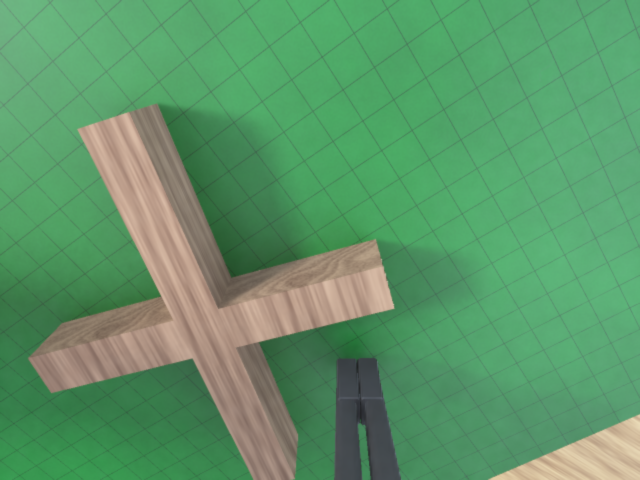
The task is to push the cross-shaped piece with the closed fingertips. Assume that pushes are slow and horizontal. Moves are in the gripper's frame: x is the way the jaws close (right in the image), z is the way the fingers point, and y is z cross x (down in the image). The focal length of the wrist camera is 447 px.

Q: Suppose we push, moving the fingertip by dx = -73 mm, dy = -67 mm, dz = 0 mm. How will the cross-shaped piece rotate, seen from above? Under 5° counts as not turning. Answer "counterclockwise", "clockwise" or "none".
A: counterclockwise
